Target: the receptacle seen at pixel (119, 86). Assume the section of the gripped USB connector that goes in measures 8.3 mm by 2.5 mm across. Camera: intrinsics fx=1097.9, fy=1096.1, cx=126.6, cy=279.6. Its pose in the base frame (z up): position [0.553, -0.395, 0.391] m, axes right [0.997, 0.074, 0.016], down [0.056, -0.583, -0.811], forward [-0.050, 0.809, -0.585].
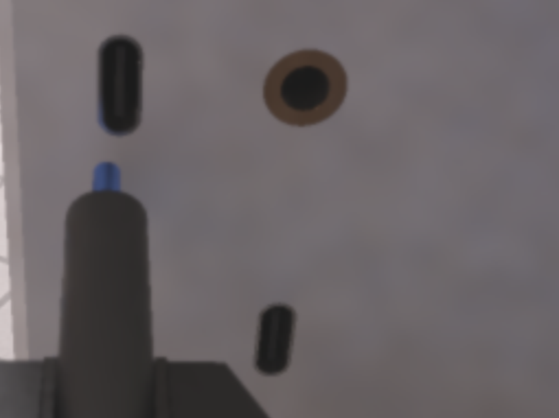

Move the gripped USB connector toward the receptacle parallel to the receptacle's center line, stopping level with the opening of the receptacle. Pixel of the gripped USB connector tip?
(106, 184)

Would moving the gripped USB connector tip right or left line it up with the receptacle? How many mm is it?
1.2 mm right

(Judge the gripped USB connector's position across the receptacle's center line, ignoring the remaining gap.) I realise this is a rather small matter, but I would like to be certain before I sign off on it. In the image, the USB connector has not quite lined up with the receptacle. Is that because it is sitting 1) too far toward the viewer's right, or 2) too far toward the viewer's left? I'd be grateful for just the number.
2

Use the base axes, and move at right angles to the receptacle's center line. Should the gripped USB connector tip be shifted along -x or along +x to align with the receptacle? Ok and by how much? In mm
1.1 mm +x

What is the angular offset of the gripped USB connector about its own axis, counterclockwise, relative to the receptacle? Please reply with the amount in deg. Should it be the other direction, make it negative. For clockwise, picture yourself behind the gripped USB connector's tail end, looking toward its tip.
0

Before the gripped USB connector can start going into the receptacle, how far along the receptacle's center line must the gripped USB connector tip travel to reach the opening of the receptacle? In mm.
2.6 mm

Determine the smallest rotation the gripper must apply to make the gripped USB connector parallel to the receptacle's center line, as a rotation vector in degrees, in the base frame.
[-3, 0, 0]

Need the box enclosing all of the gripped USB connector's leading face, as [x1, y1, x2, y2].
[92, 160, 120, 234]

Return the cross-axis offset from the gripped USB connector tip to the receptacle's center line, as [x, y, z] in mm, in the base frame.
[1.1, 0.1, 9.9]

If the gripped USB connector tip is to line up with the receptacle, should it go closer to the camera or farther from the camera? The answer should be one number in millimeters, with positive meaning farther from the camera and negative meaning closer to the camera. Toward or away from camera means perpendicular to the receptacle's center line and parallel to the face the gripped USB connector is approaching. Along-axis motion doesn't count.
-9.9

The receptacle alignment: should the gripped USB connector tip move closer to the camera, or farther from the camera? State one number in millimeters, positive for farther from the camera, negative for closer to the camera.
-9.9

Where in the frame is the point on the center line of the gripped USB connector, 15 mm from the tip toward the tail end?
(106, 305)

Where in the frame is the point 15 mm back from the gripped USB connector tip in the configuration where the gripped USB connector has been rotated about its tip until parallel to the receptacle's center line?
(105, 297)

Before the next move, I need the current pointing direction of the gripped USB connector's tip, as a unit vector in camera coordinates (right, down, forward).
[-0.01, -0.63, 0.78]

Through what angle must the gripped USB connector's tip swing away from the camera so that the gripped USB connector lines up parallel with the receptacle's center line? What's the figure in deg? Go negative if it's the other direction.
+3

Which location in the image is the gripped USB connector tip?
(106, 198)
